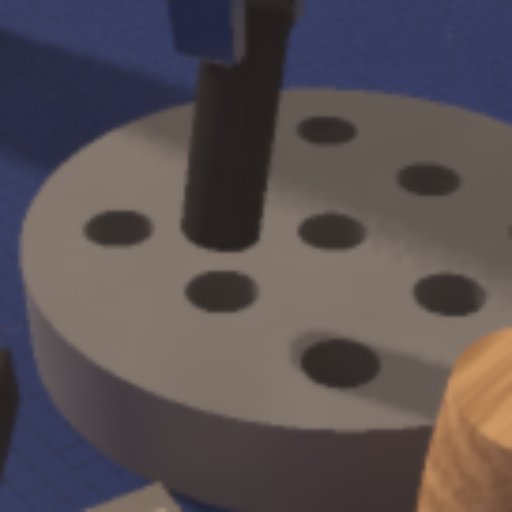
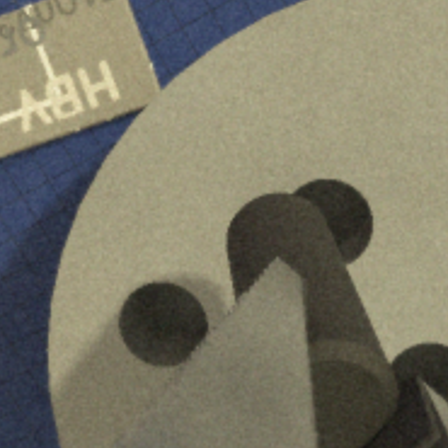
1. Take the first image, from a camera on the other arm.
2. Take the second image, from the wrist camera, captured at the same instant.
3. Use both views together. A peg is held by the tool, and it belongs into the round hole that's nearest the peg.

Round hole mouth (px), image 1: [222, 291]
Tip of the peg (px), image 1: [219, 240]
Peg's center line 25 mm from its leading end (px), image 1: [231, 145]
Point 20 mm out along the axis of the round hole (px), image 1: [221, 228]
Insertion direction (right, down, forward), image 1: [-0.02, 0.75, 0.66]
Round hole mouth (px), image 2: [326, 224]
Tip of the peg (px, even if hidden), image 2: [276, 237]
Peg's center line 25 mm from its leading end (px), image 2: [293, 293]
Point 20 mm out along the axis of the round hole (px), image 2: [323, 245]
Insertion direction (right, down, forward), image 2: [0.04, -0.27, 0.96]
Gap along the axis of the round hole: 22.4 mm
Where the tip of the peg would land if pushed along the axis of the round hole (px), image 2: [284, 215]
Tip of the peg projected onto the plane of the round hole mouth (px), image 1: [220, 311]

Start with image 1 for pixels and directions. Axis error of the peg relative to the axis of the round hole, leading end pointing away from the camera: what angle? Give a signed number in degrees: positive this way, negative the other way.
-13

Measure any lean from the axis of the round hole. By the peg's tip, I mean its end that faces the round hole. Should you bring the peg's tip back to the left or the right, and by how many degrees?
The right, 8°

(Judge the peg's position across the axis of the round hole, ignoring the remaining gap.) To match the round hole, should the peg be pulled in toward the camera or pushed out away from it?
Pushed out

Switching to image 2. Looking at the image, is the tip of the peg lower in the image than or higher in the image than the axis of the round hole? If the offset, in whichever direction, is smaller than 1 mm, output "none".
Higher
